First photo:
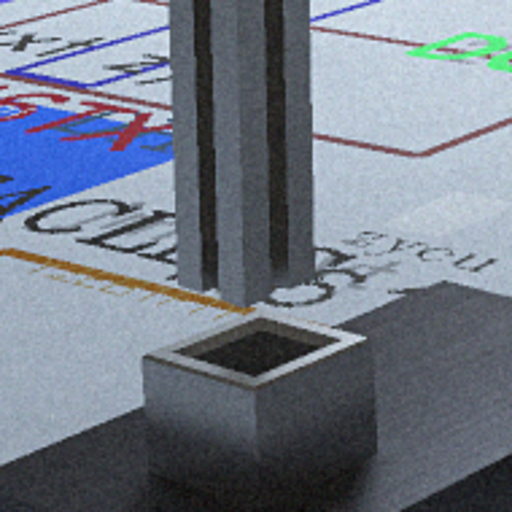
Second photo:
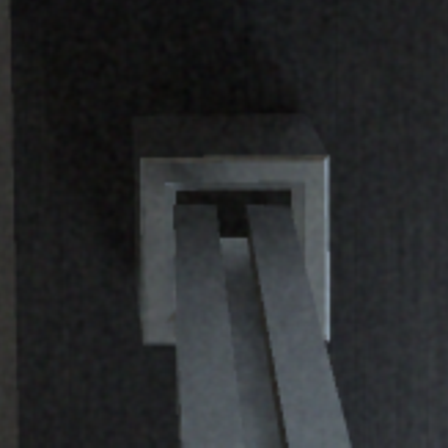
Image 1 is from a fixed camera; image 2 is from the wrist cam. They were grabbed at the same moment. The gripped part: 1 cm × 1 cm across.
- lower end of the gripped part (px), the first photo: x=246, y=282
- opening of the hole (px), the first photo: x=257, y=345
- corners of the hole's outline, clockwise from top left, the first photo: x=185, y=351, x=260, y=321, x=329, y=340, x=255, y=372
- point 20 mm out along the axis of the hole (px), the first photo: x=247, y=166
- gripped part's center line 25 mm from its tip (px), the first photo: x=240, y=54
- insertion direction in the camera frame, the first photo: [0.01, 0.98, 0.20]
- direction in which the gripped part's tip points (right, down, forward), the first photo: [-0.03, 0.97, 0.24]
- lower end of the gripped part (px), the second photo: x=232, y=263
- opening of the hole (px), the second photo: x=235, y=251
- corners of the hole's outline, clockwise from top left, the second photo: x=176, y=194, x=293, y=192, x=294, y=308, x=177, y=310
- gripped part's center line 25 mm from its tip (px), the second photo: x=249, y=395
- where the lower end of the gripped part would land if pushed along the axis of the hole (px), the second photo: x=223, y=229
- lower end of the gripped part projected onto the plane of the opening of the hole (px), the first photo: x=250, y=353
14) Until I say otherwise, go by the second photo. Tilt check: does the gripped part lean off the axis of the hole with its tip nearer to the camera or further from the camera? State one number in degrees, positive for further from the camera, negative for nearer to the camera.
1
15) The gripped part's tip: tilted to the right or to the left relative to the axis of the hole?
right
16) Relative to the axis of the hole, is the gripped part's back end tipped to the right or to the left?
left
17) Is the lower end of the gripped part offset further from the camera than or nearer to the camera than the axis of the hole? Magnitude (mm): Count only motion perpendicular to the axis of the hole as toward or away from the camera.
nearer, 2.2 mm
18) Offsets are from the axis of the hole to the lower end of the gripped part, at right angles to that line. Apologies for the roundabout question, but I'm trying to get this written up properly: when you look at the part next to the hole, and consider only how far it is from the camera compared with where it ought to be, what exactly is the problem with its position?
It's too close to the camera
